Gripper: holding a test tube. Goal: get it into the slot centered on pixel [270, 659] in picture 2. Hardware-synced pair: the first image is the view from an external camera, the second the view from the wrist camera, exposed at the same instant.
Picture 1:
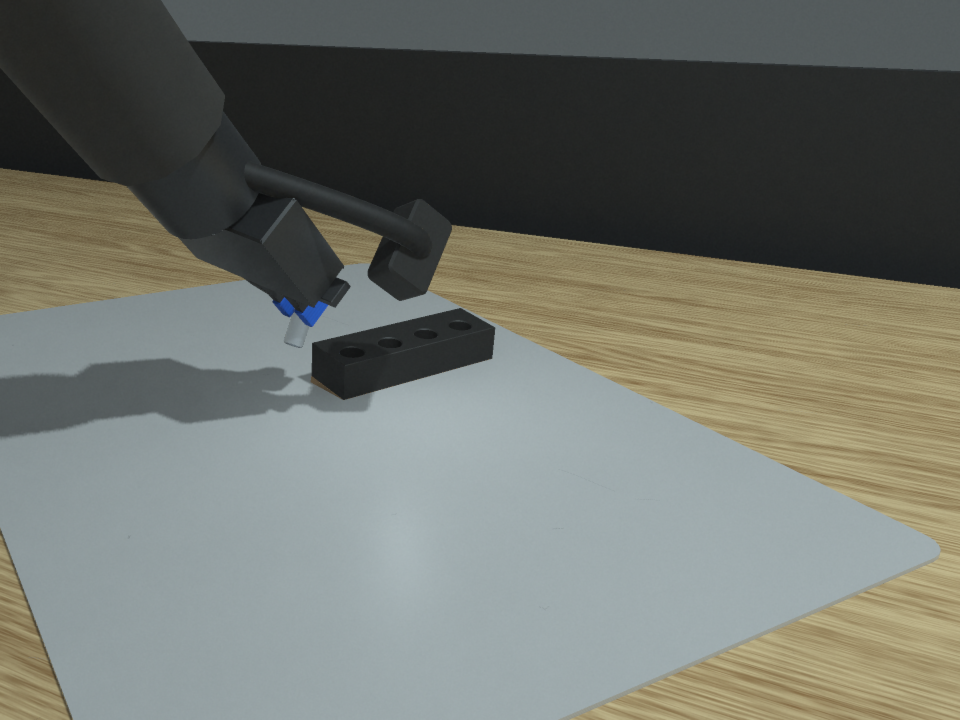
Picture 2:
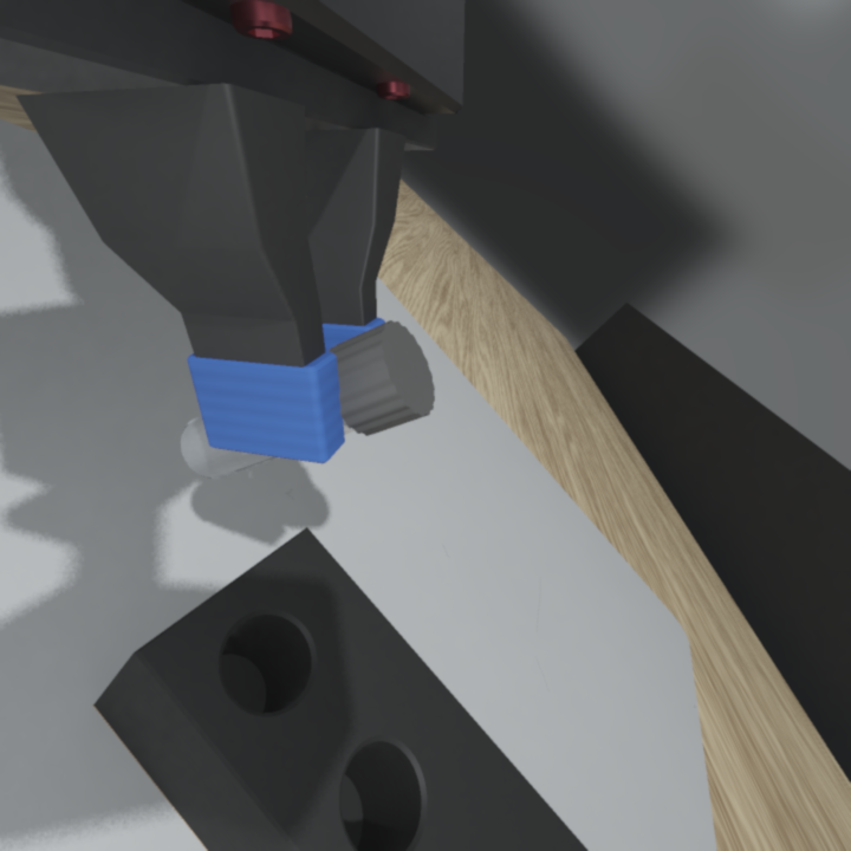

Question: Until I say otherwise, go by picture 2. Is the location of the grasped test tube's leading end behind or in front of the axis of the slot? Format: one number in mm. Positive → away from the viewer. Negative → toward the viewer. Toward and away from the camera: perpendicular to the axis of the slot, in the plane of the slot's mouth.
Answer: 21.0
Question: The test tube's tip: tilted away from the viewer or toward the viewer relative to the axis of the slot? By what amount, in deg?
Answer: Away, 0.9°
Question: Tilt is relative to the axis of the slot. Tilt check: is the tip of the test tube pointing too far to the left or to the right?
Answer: left
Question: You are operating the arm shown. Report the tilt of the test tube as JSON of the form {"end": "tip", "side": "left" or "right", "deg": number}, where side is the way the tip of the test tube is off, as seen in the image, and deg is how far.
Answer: {"end": "tip", "side": "left", "deg": 25.0}
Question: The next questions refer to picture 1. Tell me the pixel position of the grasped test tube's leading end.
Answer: (292, 345)
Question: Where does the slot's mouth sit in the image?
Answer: (352, 351)
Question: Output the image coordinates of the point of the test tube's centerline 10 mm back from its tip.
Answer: (297, 329)
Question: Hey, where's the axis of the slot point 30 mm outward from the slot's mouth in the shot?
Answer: (353, 308)
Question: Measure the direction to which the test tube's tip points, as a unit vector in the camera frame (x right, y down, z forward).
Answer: [-0.33, 0.94, 0.07]
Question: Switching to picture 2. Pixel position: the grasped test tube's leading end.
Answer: (207, 448)
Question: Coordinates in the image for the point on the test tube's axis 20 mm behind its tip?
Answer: (287, 417)
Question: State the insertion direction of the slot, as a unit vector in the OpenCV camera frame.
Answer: [-0.61, 0.62, 0.49]
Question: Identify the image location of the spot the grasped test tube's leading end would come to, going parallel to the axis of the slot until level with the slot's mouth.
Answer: (192, 474)
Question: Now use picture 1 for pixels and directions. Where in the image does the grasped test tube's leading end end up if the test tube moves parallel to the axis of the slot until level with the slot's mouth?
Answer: (292, 357)
